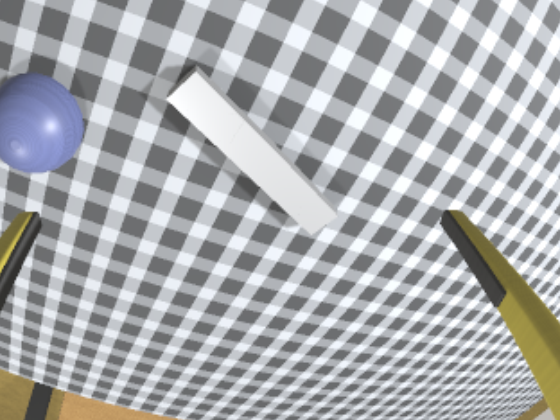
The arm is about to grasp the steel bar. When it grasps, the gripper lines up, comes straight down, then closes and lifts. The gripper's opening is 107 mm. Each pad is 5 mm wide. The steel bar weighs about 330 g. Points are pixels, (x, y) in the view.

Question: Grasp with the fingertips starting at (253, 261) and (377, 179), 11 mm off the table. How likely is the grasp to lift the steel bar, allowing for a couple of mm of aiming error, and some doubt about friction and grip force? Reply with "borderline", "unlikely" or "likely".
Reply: borderline
